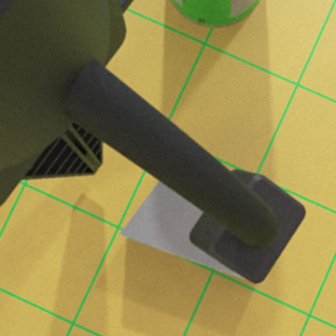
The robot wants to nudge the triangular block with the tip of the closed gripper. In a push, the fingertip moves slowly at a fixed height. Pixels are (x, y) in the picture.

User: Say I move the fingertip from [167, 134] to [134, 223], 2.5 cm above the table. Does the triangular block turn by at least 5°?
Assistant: Yes.
